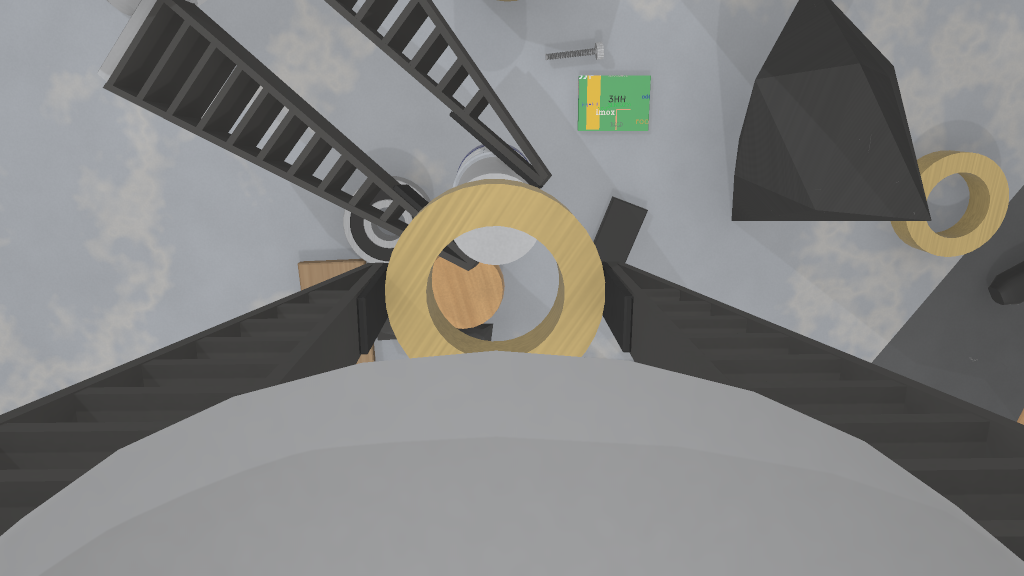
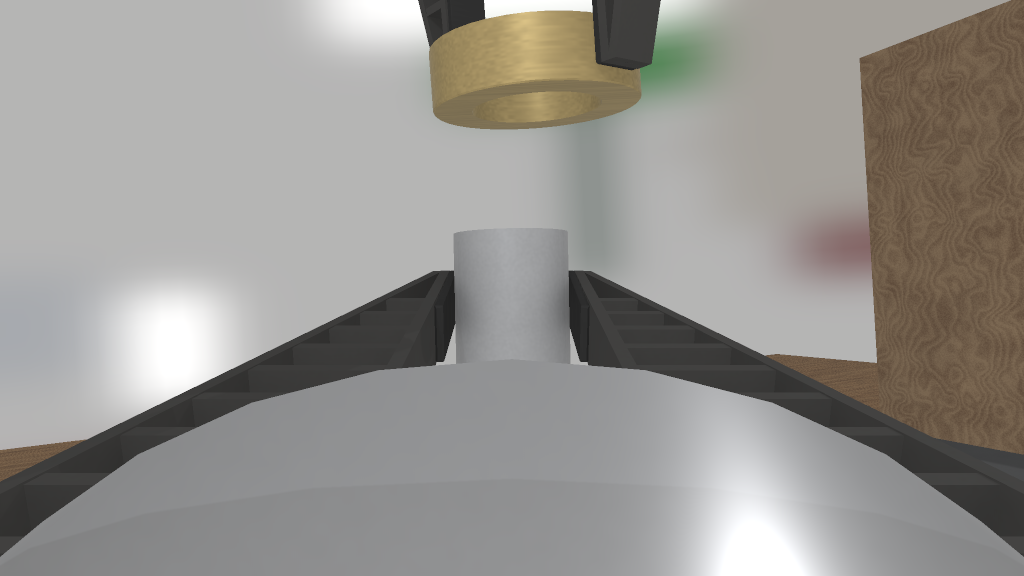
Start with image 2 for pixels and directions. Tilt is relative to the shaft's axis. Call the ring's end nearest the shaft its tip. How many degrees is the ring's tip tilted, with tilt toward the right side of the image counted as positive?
3°
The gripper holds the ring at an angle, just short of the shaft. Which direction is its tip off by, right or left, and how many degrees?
Right, 3 degrees
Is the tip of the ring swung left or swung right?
It's swung right.
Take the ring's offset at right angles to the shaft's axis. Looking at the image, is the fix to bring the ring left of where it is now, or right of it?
The fix is to bring it left.
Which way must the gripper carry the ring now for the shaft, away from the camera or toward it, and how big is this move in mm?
Toward the camera, 5.6 mm.
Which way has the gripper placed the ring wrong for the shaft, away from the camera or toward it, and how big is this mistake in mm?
Away from the camera, 5.6 mm.
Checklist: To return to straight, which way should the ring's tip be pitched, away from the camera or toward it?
The tip should be pitched 2° toward the camera.
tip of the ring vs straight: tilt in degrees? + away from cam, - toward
+2°
